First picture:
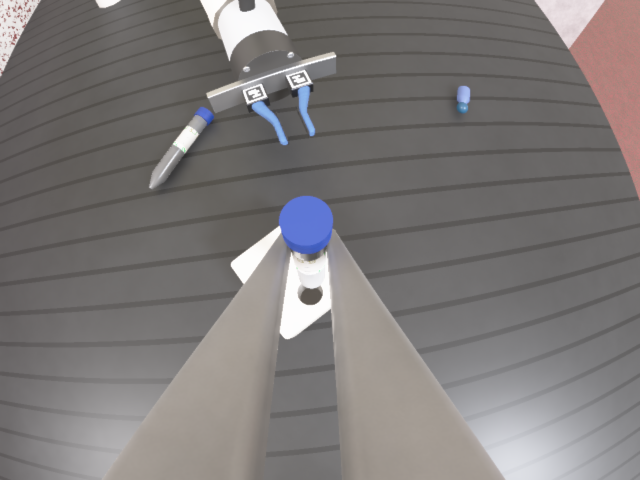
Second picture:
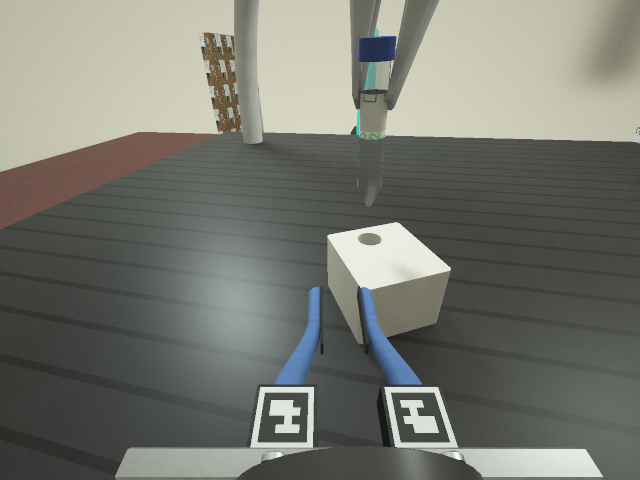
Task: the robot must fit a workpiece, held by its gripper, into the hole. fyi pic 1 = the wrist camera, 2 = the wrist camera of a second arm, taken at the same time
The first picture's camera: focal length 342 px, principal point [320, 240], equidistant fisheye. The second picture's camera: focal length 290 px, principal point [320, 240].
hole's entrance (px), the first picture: [310, 292]
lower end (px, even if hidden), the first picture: [312, 280]
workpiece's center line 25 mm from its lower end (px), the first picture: [311, 270]
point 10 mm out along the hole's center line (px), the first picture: [309, 291]
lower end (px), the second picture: [368, 205]
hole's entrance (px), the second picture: [369, 238]
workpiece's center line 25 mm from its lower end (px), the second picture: [370, 170]
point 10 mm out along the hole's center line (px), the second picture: [370, 227]
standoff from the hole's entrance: 29.5 mm
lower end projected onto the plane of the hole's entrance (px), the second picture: [365, 241]
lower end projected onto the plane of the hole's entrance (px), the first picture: [313, 286]

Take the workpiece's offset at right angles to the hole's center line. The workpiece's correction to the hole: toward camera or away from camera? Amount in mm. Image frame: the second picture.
Away from camera, 4.0 mm.

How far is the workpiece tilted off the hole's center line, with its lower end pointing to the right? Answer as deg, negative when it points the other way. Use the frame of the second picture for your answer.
1

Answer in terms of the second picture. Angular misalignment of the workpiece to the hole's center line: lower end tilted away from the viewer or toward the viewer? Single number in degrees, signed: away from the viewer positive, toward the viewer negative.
4

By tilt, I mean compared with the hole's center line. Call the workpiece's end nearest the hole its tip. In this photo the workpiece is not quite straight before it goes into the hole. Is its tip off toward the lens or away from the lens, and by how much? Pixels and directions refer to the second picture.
Away from the lens, 4°

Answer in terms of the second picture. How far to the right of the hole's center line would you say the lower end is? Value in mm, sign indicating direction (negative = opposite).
-2.8

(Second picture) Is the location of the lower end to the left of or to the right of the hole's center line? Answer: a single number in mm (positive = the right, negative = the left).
-2.8
